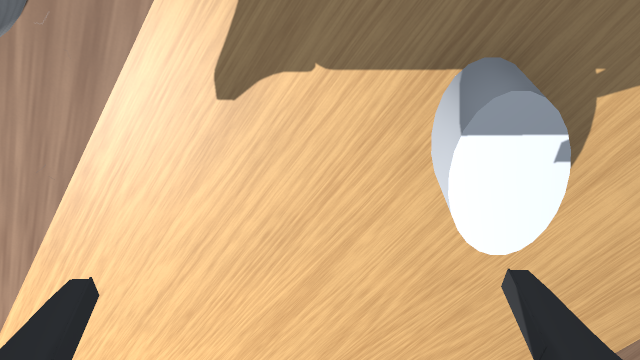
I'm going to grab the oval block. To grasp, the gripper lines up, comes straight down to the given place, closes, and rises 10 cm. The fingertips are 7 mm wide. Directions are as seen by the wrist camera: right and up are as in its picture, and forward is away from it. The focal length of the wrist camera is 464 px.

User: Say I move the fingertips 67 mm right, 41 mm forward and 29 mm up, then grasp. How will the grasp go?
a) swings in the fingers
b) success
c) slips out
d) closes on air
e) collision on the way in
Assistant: b

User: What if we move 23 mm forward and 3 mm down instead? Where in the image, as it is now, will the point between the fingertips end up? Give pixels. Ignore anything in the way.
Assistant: (306, 276)

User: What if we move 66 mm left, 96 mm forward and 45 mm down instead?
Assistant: (171, 331)

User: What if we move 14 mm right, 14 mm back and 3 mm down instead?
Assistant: (359, 305)

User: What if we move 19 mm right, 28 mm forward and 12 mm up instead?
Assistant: (365, 227)

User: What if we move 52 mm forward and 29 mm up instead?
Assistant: (308, 175)
